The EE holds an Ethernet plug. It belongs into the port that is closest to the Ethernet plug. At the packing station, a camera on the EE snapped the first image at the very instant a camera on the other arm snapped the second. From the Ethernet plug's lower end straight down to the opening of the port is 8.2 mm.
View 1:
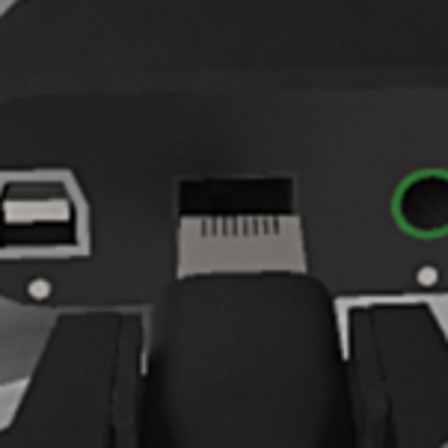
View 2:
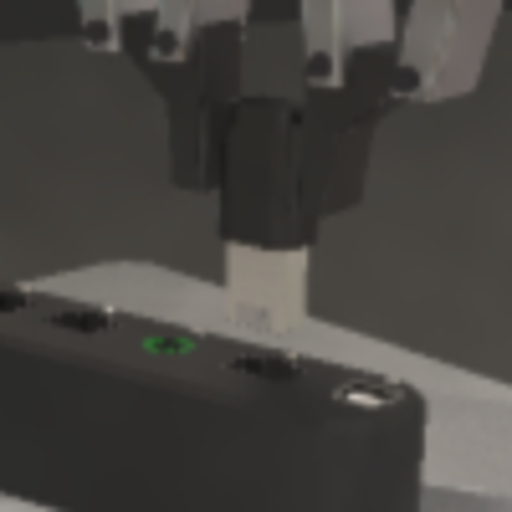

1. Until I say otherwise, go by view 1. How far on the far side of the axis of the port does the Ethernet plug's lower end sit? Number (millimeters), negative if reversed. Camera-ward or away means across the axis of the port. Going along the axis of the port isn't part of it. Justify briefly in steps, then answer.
View 1: tip at (239, 245), port at (235, 208)
View 2: tip at (264, 323), port at (264, 368)
Let g be the gap along the axis, d the offset away from view 1's camera, and s the offset to the right in view 1
s ≈ 0.2 mm
In view 1 it looks 3.6 mm out along the axis: 0.46 g + 0.89 d = 3.6
In view 2 it looks 7.8 mm out along the axis: 0.94 g + 0.28 d + 0.17 s = 7.8
Solving: g = 8.3 mm, d = -0.3 mm
Answer: -0.3
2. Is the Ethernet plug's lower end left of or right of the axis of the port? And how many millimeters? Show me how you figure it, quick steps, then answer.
Tip at (239, 245), port at (235, 208)
Gap along the axis ≈ 8.2 mm
Pushed straight in, it lands at (237, 207)
Its miss has a component of 1.9 px right
Scale that way ≈ 9.52 px/mm
Offset = 1.9 / 9.52 = 0.2 mm
Answer: right, 0.2 mm
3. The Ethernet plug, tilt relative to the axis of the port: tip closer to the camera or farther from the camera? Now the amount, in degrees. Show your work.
Tip at (239, 245)
30 mm back along its center line: (248, 434)
If it were straight, that would be at (250, 433)
The difference has a component of 1.4 px farther from the camera
At about 10.72 px/mm, that's 1.4 / 10.72 = 0.1 mm
Its back end leans asin(0.1 / 30) = 0° that way
Answer: 0 deg
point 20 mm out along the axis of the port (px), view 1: (241, 310)
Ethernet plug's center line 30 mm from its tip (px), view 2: (272, 153)
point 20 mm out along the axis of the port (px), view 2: (268, 258)
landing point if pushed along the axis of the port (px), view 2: (262, 368)
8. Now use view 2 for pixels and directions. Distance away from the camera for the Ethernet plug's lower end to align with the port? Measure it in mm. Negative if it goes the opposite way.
0.0
